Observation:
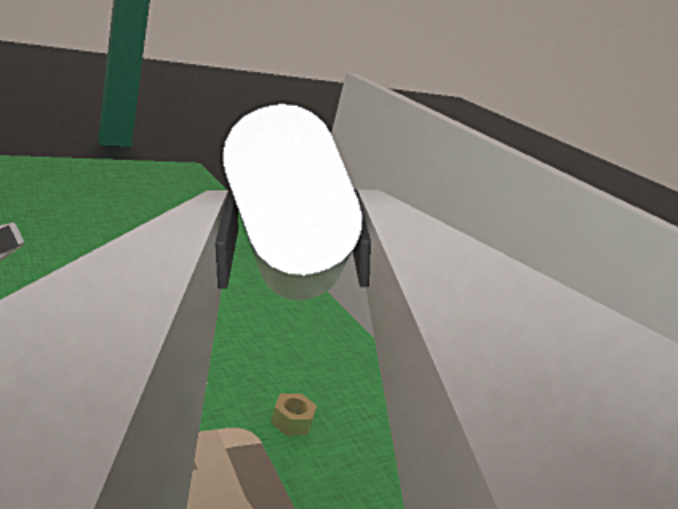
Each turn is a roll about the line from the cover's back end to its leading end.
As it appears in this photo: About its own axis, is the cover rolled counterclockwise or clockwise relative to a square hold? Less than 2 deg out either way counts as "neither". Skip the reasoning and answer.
Counterclockwise
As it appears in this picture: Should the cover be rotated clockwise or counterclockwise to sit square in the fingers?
Clockwise
